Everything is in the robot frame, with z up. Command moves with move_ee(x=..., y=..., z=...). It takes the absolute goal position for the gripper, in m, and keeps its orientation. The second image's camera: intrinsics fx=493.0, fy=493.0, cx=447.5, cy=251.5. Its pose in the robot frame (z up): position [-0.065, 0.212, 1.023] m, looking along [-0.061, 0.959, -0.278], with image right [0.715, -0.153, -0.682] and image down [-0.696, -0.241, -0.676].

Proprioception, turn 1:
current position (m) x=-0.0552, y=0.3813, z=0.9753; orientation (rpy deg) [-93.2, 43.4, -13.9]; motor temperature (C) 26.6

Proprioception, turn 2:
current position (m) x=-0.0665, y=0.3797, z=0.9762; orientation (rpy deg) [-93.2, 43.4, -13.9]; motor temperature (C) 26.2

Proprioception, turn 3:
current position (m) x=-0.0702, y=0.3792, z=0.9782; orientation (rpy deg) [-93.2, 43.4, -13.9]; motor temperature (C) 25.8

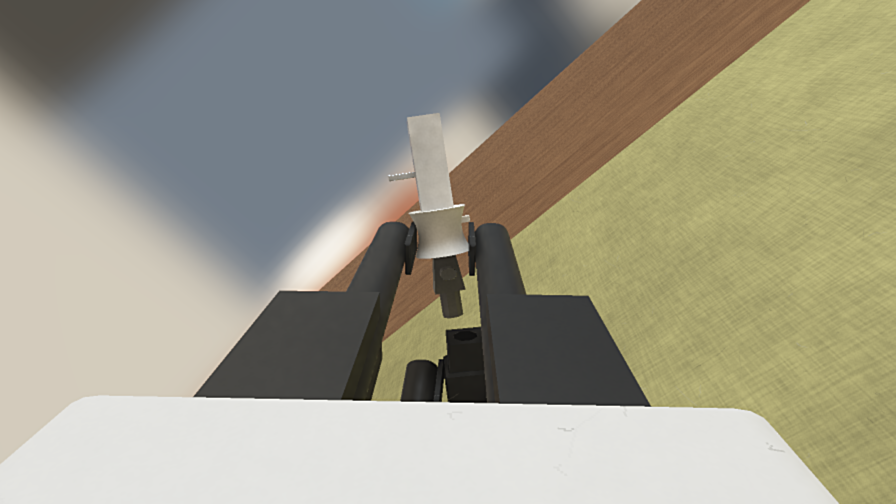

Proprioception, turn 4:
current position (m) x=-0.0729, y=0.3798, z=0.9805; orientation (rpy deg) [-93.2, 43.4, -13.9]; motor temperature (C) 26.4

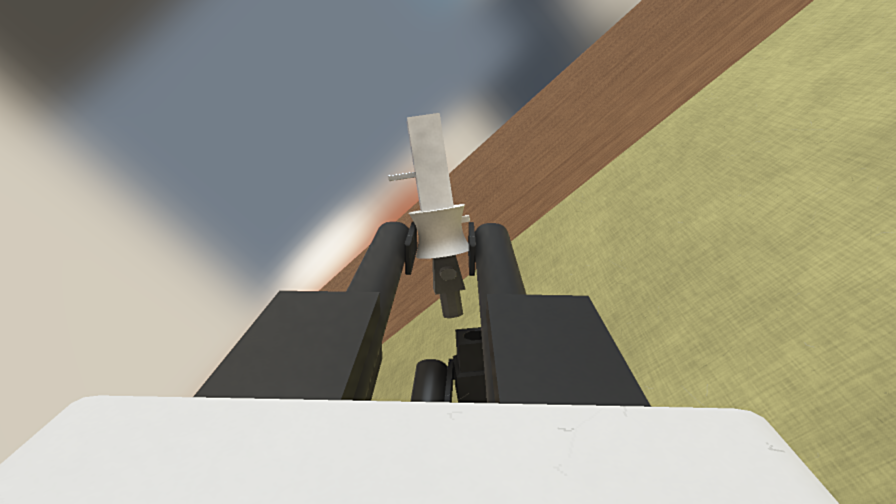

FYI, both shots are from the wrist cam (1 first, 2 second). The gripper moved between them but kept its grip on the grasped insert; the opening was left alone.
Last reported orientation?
[-93.2, 43.4, -13.9]
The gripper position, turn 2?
x=-0.0665, y=0.3797, z=0.9762
